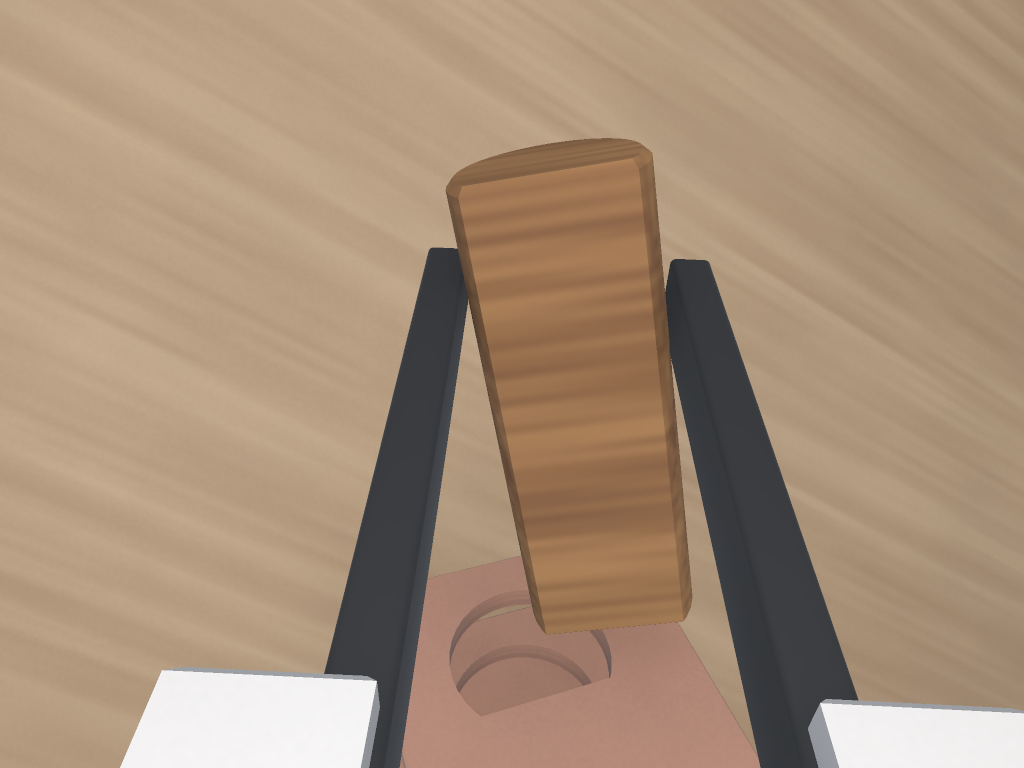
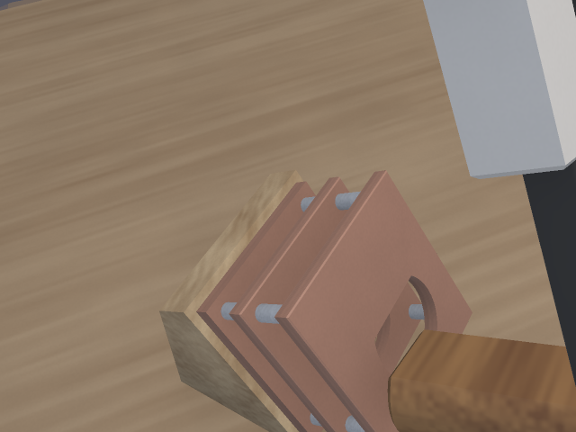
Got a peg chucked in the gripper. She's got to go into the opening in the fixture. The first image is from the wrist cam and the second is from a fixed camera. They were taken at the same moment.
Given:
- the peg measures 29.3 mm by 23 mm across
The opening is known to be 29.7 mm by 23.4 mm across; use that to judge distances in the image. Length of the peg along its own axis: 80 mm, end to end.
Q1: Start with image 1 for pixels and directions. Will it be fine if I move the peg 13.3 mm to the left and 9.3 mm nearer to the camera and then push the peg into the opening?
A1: Not yet. Tilt the peg's tail end 13° to the right and 9° nearer to the camera, pivoting on its tip. Turn it 21° anticlockwise, as seen from its tail end. Then make that move, and push it straight in.
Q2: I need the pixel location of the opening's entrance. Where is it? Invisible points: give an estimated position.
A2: (530, 655)
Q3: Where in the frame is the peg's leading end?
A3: (611, 600)
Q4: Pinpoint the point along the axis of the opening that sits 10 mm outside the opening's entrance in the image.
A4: (533, 622)
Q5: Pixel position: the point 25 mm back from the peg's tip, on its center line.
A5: (595, 488)
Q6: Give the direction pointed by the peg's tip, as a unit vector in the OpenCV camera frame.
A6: [0.17, 0.88, 0.44]
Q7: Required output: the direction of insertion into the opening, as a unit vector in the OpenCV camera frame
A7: [-0.04, 0.80, 0.61]
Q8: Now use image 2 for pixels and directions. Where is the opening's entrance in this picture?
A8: (407, 326)
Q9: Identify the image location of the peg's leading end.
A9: (407, 378)
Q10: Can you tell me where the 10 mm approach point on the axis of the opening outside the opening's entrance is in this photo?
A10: (436, 328)
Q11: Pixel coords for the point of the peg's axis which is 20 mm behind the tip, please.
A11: (482, 390)
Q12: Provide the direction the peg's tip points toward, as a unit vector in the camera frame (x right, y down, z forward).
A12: [-0.85, -0.03, 0.53]
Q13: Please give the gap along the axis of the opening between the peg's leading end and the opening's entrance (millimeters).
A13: 7.7
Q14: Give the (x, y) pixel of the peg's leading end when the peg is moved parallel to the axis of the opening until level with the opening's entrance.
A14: (385, 375)
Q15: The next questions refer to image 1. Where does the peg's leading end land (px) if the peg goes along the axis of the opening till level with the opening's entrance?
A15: (607, 625)
